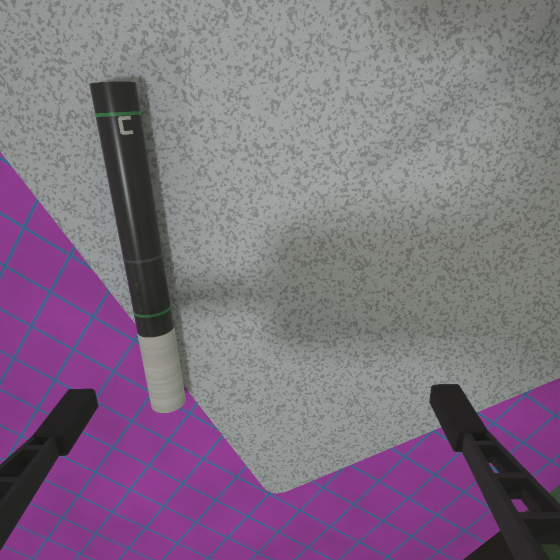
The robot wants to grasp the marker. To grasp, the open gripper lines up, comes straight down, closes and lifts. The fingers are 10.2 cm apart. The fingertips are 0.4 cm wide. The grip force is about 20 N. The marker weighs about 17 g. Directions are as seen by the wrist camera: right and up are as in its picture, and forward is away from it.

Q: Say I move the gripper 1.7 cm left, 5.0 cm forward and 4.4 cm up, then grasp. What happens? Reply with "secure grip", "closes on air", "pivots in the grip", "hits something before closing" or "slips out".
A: secure grip
